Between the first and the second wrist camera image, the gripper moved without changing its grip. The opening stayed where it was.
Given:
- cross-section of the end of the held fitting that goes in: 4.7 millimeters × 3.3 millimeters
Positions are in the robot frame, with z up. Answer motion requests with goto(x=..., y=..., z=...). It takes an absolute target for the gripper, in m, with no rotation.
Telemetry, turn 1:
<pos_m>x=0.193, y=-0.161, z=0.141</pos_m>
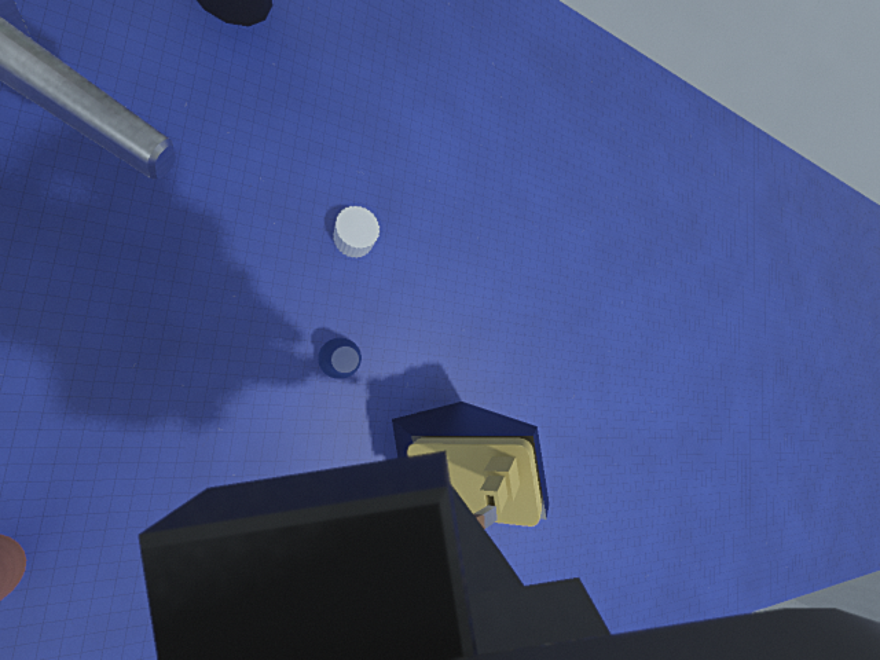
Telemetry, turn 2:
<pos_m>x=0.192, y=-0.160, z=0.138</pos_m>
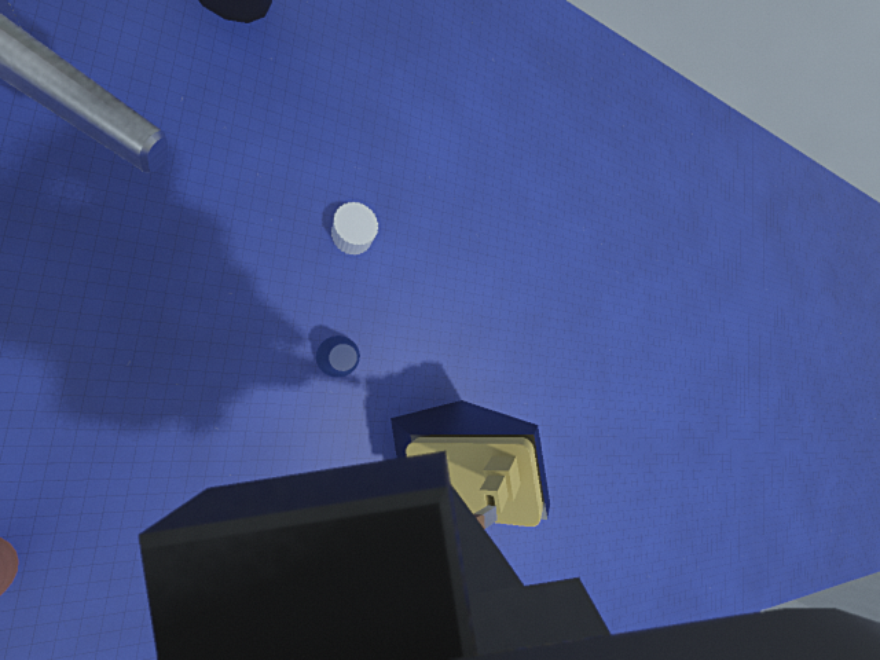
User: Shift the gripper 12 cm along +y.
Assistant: goto(x=0.192, y=-0.040, z=0.138)

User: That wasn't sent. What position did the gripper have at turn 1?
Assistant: x=0.193, y=-0.161, z=0.141
